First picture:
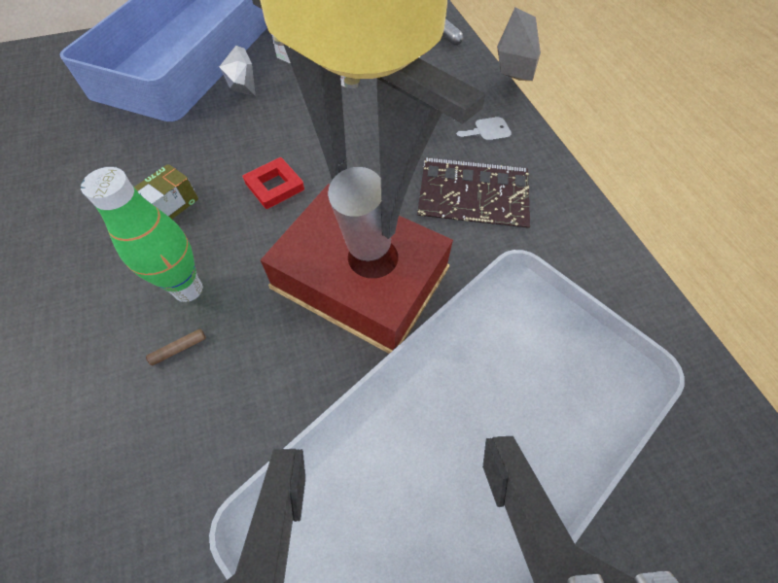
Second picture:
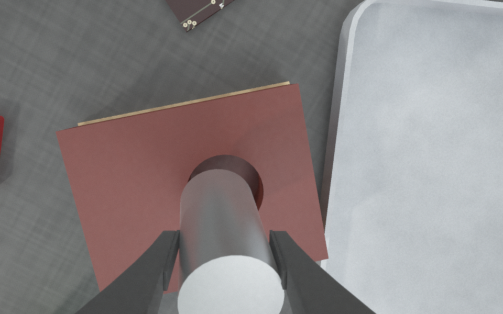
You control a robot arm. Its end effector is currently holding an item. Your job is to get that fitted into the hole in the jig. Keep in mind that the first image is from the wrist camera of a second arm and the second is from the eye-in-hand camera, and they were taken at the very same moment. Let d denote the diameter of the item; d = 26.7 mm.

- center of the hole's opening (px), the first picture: (373, 257)
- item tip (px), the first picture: (368, 239)
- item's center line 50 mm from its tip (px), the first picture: (357, 195)
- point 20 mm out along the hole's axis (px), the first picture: (372, 237)
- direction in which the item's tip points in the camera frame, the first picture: [0.07, 0.31, 0.95]
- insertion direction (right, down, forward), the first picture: [-0.01, 0.50, 0.86]
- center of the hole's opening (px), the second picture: (225, 192)
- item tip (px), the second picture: (216, 202)
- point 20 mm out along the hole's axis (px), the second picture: (225, 206)
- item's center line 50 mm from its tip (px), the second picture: (230, 290)
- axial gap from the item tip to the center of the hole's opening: 14.7 mm
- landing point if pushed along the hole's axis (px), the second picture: (217, 192)
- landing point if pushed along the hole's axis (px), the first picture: (369, 254)
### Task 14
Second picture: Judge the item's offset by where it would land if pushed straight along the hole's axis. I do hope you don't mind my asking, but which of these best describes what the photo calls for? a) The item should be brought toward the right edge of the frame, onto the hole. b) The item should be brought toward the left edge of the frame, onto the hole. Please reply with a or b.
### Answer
a
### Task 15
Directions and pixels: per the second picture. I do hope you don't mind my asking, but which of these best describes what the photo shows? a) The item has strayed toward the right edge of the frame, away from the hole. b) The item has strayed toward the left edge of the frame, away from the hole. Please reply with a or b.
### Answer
b
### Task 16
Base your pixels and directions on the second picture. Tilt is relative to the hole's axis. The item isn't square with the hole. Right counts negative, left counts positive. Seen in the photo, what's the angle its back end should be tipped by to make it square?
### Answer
5°
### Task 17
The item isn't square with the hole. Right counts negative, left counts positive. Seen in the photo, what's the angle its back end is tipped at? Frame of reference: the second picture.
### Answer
-5°
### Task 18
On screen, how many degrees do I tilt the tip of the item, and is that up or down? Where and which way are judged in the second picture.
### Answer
12°, down
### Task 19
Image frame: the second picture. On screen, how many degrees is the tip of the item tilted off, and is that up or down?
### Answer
12°, up
